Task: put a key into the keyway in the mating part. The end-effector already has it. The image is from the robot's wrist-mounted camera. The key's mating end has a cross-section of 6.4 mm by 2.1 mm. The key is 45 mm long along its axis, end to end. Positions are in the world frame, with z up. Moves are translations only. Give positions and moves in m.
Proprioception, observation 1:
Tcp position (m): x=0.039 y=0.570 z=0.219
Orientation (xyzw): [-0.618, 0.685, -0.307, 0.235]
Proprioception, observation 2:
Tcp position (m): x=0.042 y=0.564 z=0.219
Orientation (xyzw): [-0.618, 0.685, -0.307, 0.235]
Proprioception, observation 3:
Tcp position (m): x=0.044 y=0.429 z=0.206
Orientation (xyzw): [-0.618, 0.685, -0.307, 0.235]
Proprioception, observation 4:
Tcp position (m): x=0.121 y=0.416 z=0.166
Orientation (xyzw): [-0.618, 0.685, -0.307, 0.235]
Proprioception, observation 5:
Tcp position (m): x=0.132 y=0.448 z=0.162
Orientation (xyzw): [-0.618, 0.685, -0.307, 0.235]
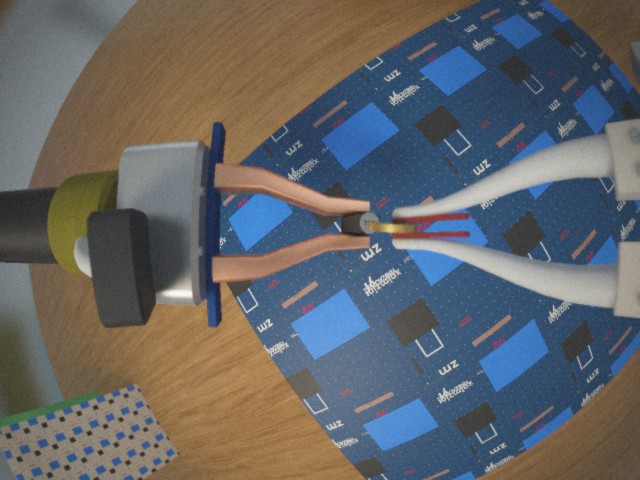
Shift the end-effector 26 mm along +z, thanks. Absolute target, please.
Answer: x=0.132 y=0.448 z=0.188

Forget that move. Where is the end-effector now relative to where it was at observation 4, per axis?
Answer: x=0.011 y=0.032 z=-0.004
